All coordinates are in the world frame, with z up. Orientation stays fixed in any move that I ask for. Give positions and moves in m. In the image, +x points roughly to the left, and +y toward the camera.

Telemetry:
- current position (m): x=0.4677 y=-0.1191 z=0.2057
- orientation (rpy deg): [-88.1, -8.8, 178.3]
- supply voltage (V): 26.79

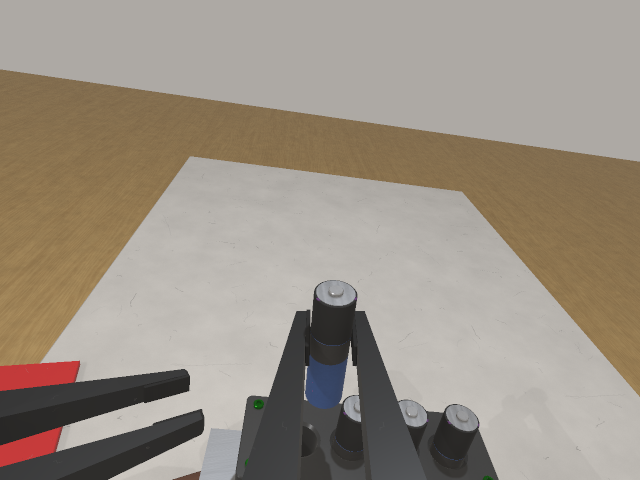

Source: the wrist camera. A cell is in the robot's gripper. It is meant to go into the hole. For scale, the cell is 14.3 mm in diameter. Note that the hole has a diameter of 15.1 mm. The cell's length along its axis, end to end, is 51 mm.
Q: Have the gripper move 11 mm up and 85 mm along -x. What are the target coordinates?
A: x=0.3827 y=-0.1191 z=0.2167
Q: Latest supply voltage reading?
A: 26.79 V
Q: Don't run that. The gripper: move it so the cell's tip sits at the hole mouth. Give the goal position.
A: x=0.4733 y=-0.1199 z=0.1778
